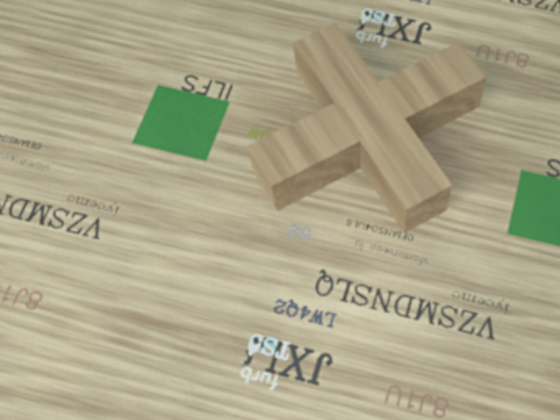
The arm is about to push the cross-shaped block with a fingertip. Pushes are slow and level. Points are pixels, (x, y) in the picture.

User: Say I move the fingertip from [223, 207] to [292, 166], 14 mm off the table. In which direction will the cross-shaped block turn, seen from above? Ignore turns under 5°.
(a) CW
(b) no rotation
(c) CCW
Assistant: b
